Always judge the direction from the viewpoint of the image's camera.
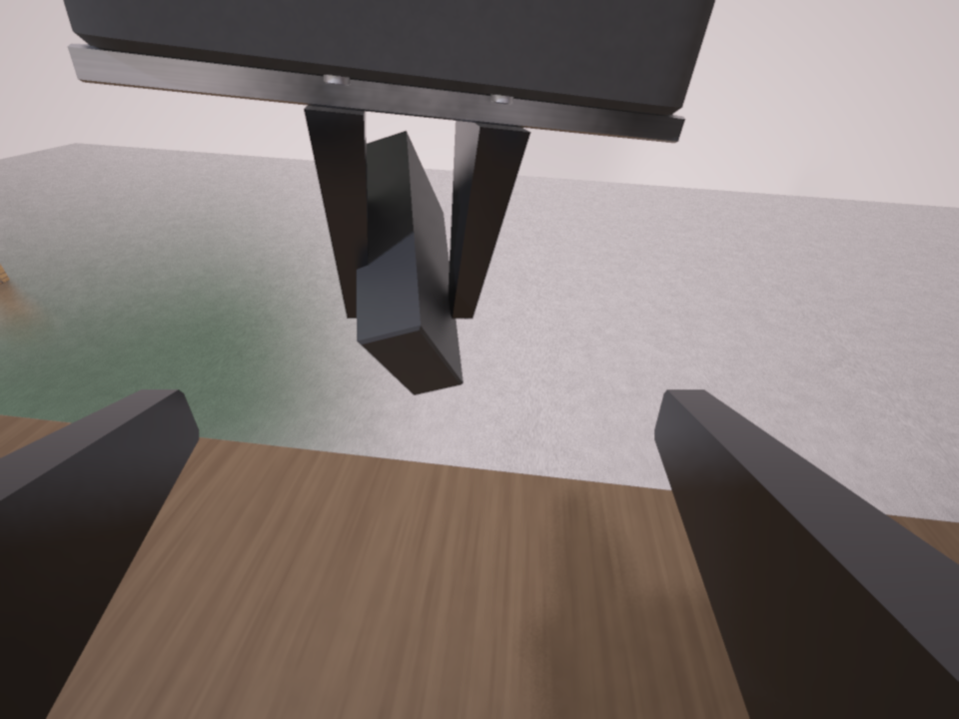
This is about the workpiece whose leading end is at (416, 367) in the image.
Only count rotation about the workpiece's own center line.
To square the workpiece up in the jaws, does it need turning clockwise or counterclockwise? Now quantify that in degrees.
clockwise, 26°
